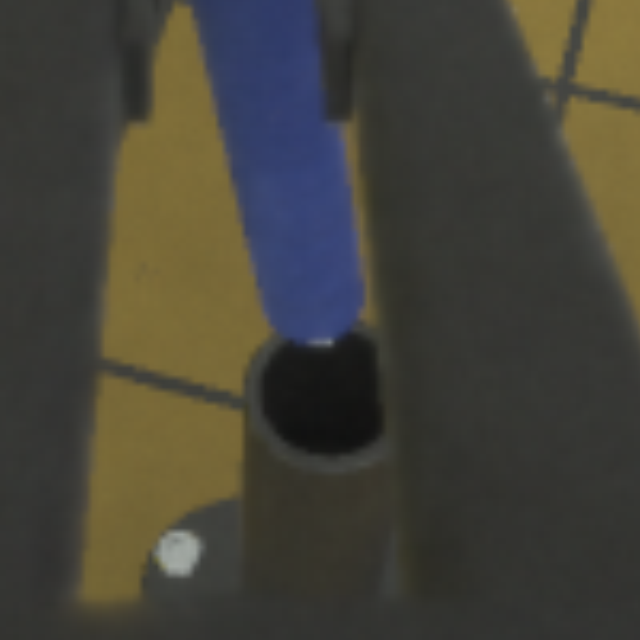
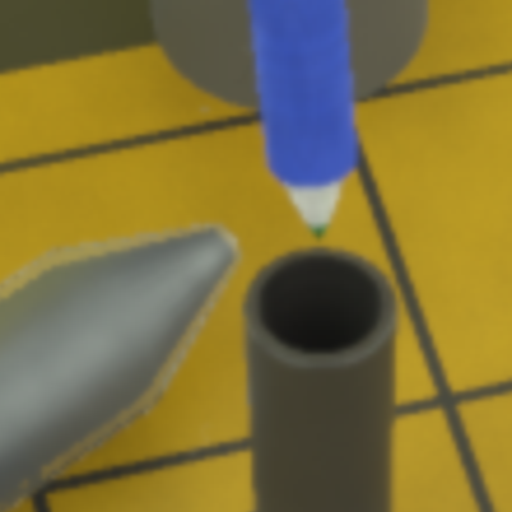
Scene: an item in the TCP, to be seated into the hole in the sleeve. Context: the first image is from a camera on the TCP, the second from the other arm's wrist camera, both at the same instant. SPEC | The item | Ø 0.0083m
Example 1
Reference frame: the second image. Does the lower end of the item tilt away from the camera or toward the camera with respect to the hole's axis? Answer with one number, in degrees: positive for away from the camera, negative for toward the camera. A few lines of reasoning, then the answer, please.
Lower end at [319, 235]
20 mm back along its center line: [304, 76]
If it were straight, that would be at [317, 90]
The difference has a component of 14.6 px away from the camera
At about 8.29 px/mm, that's 14.6 / 8.29 = 1.8 mm
Its back end leans asin(1.8 / 20) = 5° that way, so its lower end points toward the camera
Answer: -5
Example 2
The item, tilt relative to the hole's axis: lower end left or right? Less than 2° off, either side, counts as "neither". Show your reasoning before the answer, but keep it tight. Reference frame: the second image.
Lower end at [319, 235]
20 mm back along its center line: [304, 76]
If it were straight, that would be at [317, 90]
The difference has a component of 12.9 px left
At about 11.21 px/mm, that's 12.9 / 11.21 = 1.2 mm
Its back end leans asin(1.2 / 20) = 3° that way, so its lower end points right
Answer: Right
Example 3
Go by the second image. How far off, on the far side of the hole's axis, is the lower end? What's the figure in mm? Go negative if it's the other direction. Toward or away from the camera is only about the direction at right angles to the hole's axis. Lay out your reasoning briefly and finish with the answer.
The second image: lower end at [319, 235], hole at [320, 304]
The first image: lower end at [322, 345], hole at [330, 391]
Let g be the gap along the axis, d the offset away from the second image's camera, and s the offset to the right in the second image
s ≈ 0.0 mm
In the second image it looks 6.5 mm out along the axis: 0.62 g + 0.78 d = 6.5
In the first image it looks -1.0 mm across the axis (right is positive): -0.91 d + 0.41 s = -1.0
Solving: g = 9.1 mm, d = 1.1 mm
Answer: 1.1
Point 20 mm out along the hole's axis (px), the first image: [339, 297]
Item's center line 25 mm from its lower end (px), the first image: [297, 215]
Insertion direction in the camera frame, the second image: [-0.01, 0.55, 0.84]
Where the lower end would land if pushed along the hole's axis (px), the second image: [320, 295]
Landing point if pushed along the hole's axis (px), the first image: [318, 385]
